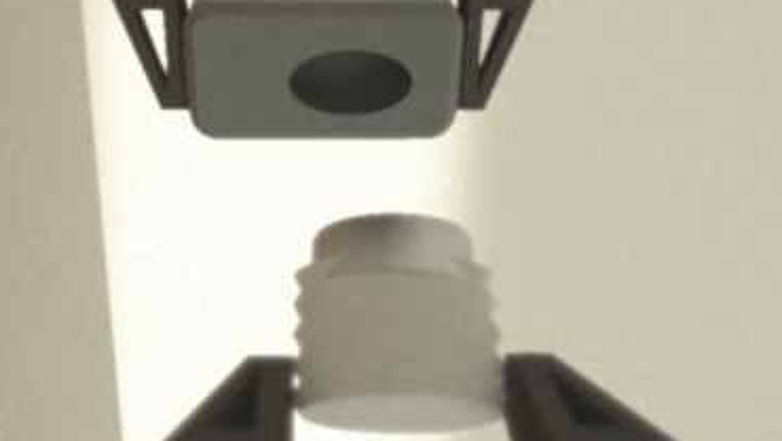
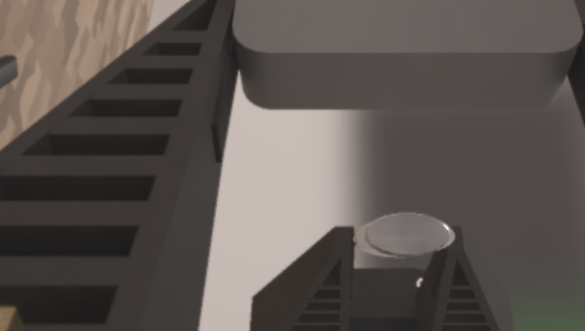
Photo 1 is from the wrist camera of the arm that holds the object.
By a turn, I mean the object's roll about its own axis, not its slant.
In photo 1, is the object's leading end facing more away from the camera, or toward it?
away
